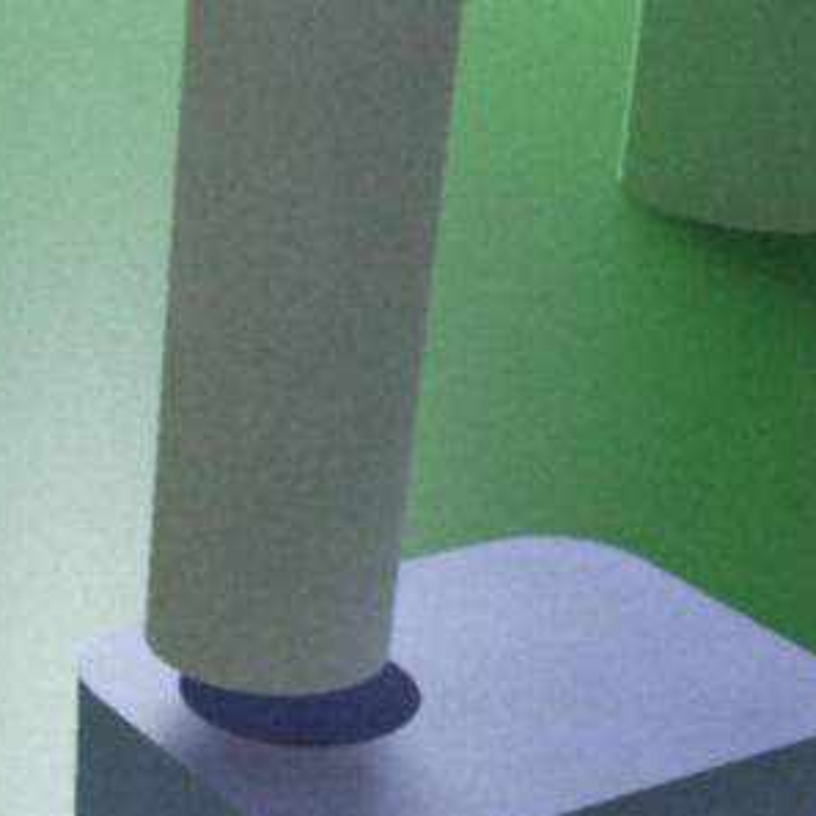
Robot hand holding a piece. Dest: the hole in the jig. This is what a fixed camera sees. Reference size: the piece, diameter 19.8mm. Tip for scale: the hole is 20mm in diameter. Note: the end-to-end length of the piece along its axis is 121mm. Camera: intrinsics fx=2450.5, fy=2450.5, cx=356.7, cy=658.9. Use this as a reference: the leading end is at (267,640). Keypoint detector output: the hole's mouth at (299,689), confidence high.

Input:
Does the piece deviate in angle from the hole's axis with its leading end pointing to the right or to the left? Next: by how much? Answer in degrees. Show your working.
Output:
Leading end at (267,640)
50 mm back along its center line: (324,8)
If it were straight, that would be at (309,9)
The difference has a component of 15.0 px to the right
At about 14.02 px/mm, that's 15.0 / 14.02 = 1.1 mm
Its top leans asin(1.1 / 50) = 1° that way, so its leading end points to the left
Answer: 1 degree left
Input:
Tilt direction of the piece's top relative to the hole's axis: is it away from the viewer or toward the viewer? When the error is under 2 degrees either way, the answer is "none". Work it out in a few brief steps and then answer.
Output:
Leading end at (267,640)
50 mm back along its center line: (324,8)
If it were straight, that would be at (309,9)
The difference has a component of 2.7 px away from the viewer
At about 2.87 px/mm, that's 2.7 / 2.87 = 0.9 mm
Its top leans asin(0.9 / 50) = 1° that way, so its leading end points toward the viewer
Answer: none
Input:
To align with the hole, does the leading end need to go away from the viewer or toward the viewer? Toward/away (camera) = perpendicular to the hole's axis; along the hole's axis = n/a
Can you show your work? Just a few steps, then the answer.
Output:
Leading end at (267,640), hole at (299,689)
Gap along the axis ≈ 5.4 mm
Pushed straight in, it lands at (263,699)
Its miss has a component of 13.1 px toward the viewer
Scale that way ≈ 5.59 px/mm
Offset = 13.1 / 5.59 = 2.3 mm
Answer: away
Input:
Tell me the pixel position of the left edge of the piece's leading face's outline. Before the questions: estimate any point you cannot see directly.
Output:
(144,629)
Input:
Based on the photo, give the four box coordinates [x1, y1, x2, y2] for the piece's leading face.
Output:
[144, 589, 389, 695]
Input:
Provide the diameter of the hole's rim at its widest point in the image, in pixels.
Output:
244
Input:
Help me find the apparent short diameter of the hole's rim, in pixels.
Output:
111
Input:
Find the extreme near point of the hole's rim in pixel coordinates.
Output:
(296,746)
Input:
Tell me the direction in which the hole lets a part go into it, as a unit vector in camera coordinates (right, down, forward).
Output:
[-0.08, 0.89, 0.44]
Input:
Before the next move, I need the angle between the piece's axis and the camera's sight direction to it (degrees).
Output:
65
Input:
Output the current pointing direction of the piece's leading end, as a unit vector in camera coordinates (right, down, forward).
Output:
[-0.10, 0.90, 0.42]
